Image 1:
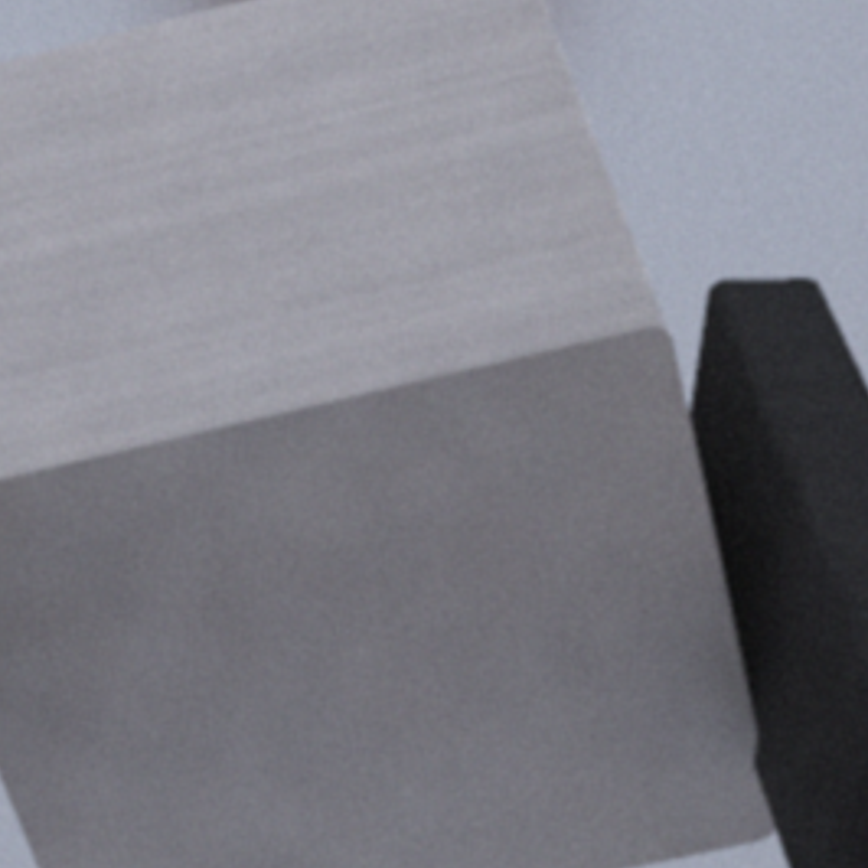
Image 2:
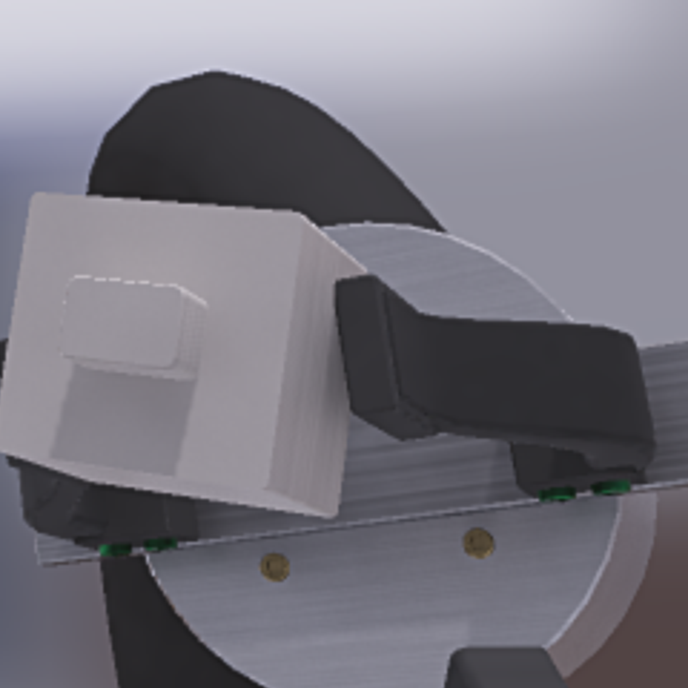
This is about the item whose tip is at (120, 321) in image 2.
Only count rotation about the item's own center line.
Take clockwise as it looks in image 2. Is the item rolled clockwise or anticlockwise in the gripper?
Clockwise
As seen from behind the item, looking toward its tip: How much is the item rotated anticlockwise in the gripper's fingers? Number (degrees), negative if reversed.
15.9
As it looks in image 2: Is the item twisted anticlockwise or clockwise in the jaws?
Clockwise
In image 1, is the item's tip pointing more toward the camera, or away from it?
Away
